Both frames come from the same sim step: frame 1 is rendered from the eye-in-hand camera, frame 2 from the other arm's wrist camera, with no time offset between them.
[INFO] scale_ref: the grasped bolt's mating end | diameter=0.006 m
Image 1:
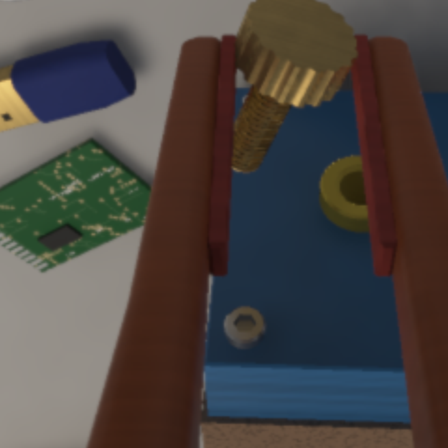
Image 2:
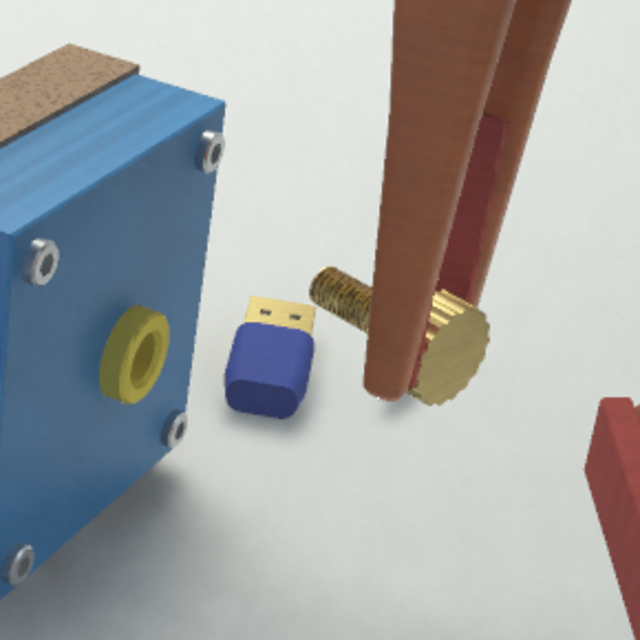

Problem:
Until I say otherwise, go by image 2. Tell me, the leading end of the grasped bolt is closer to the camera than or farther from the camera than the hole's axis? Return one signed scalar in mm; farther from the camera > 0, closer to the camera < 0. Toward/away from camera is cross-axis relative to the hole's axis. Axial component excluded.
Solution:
11
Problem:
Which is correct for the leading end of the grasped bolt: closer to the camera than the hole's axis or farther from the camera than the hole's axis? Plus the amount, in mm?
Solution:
Farther, 11 mm
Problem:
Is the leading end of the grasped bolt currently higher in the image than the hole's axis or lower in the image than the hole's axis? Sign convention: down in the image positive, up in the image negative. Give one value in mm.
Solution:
-18
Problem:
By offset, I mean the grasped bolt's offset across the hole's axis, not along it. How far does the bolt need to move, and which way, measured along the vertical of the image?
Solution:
18 mm toward the bottom
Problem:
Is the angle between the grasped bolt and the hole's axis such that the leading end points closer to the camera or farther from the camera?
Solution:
Farther
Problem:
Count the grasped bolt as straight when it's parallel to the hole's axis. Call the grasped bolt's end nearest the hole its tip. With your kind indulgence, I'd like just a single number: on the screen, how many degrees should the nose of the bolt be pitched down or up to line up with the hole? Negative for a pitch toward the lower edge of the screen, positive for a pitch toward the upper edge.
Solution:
-9.0°
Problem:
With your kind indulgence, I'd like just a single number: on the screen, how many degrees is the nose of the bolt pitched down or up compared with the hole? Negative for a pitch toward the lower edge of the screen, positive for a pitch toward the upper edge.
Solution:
+9.0°
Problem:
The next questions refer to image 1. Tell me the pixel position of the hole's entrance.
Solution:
(362, 184)
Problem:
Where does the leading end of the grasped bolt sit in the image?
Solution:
(241, 156)
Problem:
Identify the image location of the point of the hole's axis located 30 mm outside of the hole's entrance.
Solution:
(378, 40)
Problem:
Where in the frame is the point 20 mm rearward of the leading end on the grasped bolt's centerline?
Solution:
(291, 55)
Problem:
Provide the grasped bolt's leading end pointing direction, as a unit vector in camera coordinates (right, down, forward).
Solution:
[-0.33, 0.69, 0.64]
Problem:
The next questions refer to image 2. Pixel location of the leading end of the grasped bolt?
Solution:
(322, 284)
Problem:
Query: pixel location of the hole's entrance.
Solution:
(146, 359)
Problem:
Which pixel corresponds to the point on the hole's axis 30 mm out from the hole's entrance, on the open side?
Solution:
(340, 432)
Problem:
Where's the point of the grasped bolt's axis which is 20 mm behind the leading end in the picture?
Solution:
(429, 343)
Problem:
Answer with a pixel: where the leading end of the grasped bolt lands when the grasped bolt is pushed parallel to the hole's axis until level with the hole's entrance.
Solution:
(217, 248)
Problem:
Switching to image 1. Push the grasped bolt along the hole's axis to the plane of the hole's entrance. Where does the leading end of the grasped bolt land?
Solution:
(243, 232)
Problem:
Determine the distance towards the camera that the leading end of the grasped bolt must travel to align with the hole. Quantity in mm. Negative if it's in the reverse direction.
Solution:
-11
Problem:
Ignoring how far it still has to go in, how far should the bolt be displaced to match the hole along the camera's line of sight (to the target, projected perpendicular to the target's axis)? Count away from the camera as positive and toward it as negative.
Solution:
+11 mm
